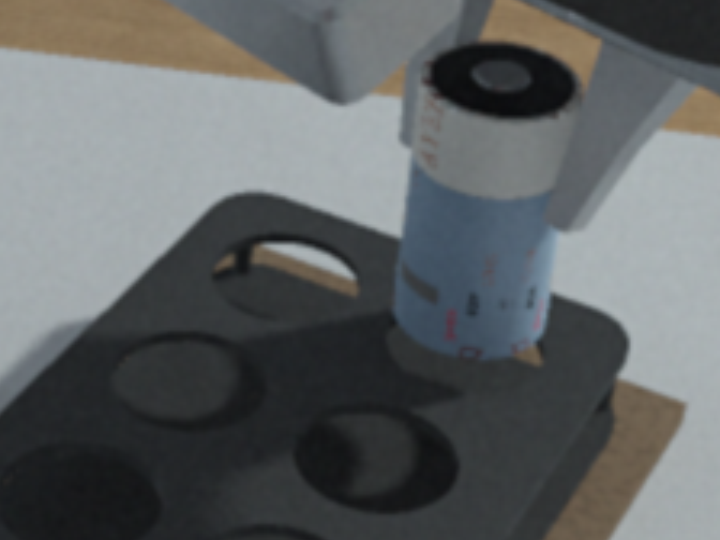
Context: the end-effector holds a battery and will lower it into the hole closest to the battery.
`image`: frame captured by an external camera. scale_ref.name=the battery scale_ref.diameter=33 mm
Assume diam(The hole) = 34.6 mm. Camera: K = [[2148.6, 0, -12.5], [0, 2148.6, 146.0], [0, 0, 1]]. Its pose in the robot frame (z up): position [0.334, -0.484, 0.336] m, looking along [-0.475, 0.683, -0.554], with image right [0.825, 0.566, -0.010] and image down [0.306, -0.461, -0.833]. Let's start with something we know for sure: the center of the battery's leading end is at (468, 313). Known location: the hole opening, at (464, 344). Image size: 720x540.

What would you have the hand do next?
It's lined up and straight, so push it straight in.
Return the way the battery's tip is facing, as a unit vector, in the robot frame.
[0.00, 0.00, -1.00]
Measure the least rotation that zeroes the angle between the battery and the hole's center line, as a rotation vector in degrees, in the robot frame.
[0, 0, 0]
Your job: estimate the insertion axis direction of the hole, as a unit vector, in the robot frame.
[0.00, 0.00, -1.00]
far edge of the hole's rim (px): (470, 298)
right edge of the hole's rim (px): (543, 356)
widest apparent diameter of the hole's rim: 158 px
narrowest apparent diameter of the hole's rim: 94 px
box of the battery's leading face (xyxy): [393, 269, 544, 360]
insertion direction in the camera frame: [0.01, 0.83, 0.55]
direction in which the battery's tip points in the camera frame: [0.01, 0.83, 0.55]
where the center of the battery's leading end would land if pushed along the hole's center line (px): (463, 344)
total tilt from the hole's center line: 0.1°
